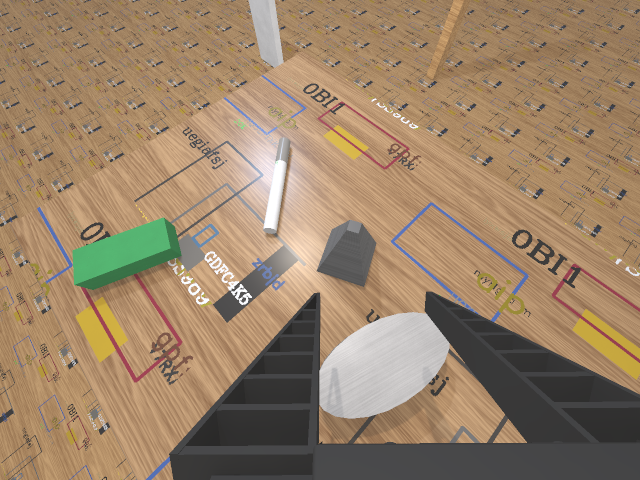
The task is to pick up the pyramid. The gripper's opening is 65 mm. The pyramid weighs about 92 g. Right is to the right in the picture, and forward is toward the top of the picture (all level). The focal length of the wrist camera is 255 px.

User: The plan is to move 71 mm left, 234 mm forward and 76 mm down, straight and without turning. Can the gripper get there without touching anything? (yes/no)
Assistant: yes
